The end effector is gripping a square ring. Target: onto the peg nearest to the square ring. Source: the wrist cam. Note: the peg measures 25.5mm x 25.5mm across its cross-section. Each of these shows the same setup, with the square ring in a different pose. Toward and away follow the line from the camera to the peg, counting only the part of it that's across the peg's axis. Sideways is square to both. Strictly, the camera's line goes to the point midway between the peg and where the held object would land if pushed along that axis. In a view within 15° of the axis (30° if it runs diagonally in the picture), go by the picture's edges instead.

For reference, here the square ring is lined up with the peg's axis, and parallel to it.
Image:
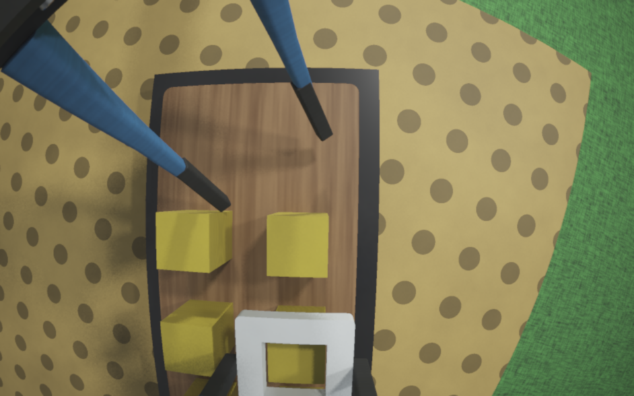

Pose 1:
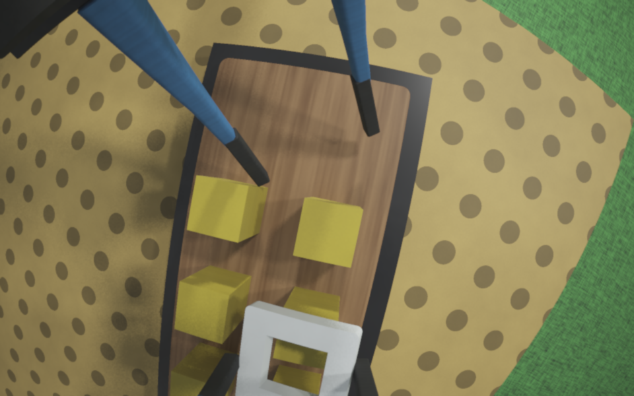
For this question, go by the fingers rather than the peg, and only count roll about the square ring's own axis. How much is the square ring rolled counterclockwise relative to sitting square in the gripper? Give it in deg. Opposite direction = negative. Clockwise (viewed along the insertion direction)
-9
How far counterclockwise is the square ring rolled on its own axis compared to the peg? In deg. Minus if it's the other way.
+2
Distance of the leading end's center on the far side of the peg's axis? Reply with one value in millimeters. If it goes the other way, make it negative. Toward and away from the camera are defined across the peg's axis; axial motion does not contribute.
+6

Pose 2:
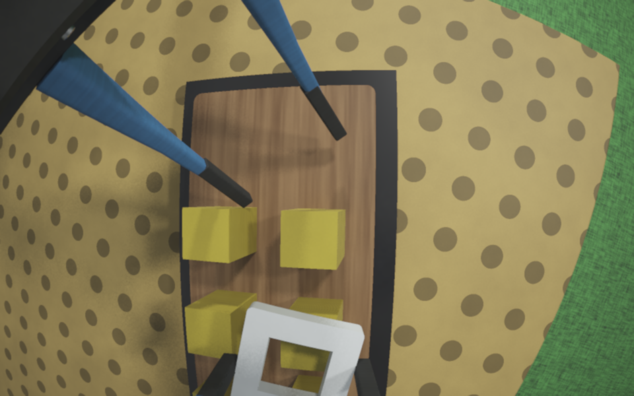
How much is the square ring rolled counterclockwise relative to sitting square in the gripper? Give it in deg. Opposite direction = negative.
-12
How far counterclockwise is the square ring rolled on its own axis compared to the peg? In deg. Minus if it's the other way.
-12
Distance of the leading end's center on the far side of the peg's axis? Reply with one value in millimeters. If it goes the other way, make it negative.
+2

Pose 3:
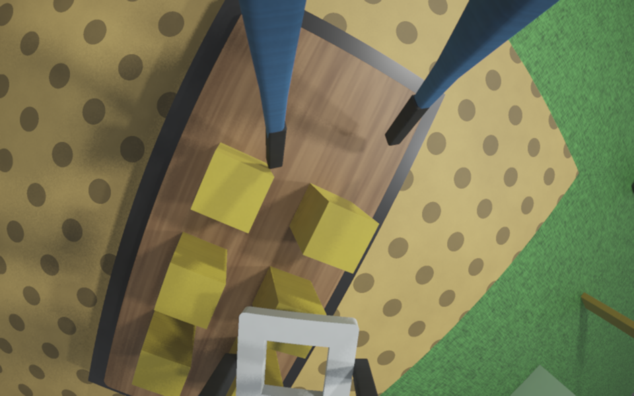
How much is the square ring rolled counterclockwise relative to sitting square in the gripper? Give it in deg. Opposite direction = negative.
-5
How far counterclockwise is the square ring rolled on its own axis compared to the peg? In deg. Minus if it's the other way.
+19
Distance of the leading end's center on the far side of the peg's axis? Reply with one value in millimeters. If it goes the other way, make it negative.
+3
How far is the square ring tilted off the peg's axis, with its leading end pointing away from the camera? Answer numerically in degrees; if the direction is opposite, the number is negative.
+16

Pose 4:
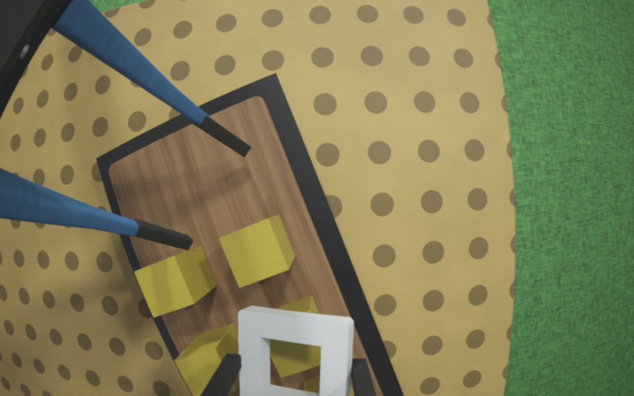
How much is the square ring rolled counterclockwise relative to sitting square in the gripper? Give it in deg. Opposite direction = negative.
-1
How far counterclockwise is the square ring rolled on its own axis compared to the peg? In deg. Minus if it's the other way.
-23
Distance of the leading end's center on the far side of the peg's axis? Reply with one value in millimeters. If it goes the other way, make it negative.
-2
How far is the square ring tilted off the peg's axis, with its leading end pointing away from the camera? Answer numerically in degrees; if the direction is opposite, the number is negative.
+1

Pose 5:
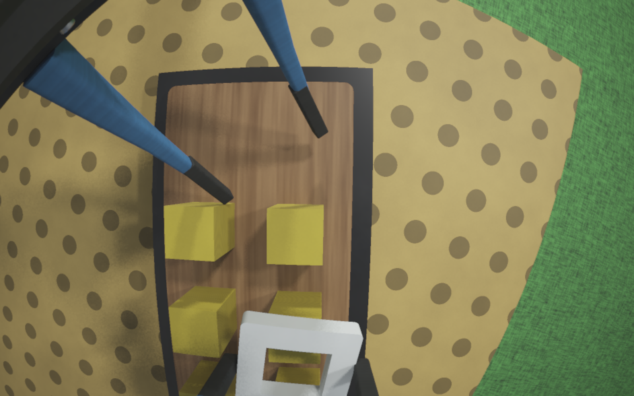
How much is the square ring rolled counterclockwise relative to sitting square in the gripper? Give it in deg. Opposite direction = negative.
-9
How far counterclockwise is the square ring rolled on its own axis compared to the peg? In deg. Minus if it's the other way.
-8
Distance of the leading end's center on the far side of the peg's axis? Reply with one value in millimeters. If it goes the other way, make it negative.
+1
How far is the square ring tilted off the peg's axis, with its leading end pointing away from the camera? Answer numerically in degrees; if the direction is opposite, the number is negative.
-10

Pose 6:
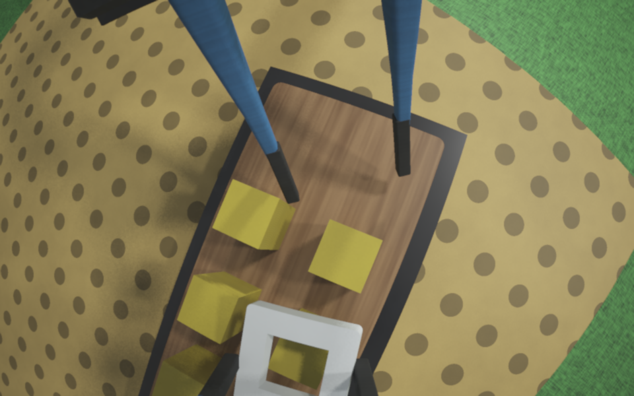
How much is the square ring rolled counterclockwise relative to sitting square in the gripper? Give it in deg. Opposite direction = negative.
-10
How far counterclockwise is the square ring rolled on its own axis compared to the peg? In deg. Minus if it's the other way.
+11
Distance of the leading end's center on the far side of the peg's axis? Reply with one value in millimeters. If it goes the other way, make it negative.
0
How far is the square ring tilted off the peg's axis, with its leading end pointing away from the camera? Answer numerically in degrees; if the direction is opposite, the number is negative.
-6

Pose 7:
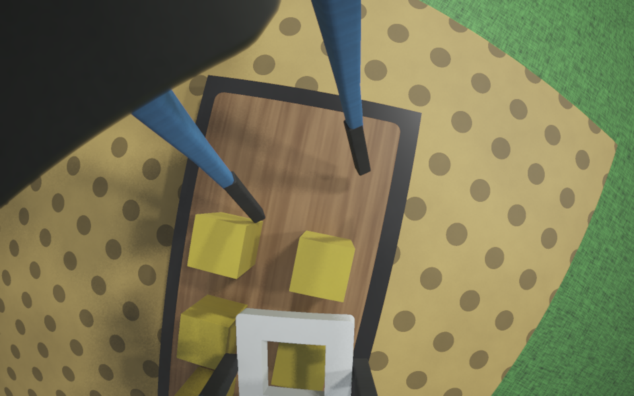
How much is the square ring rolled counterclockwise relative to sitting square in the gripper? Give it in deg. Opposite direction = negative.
0
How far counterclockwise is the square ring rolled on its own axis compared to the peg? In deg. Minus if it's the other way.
+10
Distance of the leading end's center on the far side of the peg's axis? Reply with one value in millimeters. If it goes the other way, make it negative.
-11
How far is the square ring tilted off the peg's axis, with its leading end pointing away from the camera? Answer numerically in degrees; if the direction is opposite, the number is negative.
0
